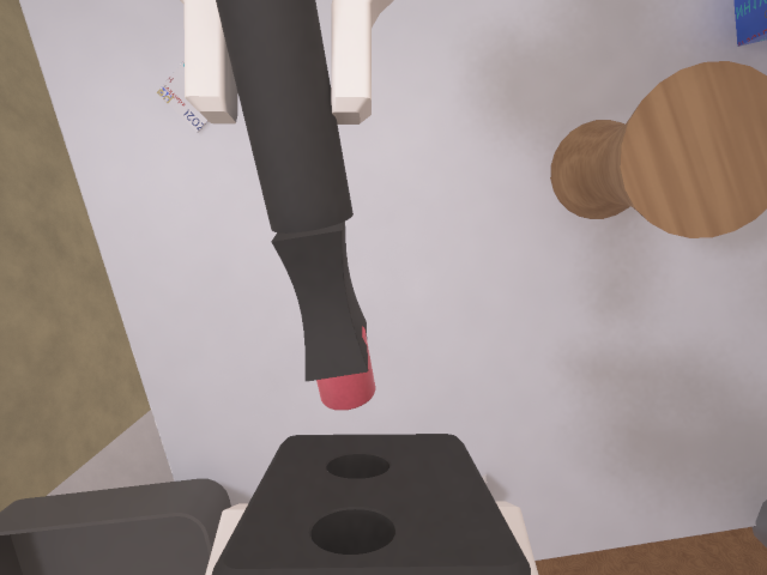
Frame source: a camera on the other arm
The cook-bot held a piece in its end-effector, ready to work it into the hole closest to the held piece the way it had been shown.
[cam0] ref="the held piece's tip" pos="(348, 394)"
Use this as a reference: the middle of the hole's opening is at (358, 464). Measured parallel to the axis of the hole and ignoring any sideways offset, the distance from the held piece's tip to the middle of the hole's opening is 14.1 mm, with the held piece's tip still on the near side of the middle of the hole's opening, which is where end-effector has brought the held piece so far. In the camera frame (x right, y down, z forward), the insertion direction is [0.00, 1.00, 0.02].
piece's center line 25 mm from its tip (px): (327, 291)
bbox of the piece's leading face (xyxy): [322, 379, 374, 410]
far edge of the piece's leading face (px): (347, 380)
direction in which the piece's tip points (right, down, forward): [0.15, 0.92, 0.35]
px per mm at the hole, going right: 4.7
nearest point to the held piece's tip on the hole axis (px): (358, 399)
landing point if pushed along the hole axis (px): (348, 456)
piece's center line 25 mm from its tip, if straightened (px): (348, 282)
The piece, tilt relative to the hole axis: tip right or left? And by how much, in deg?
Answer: right, 10°
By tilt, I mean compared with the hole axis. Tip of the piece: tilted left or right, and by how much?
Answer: Right by 10°
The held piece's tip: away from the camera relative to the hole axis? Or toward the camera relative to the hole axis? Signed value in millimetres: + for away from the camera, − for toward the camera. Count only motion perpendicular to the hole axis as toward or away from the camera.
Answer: 4.7
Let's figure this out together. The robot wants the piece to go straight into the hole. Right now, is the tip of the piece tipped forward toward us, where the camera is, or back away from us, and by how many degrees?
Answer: Back away from us, 19 degrees.
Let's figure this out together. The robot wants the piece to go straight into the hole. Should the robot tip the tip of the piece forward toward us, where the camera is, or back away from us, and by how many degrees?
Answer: Forward toward us, 19 degrees.
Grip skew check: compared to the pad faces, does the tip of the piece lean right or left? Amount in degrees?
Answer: right, 9°
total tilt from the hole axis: 21°
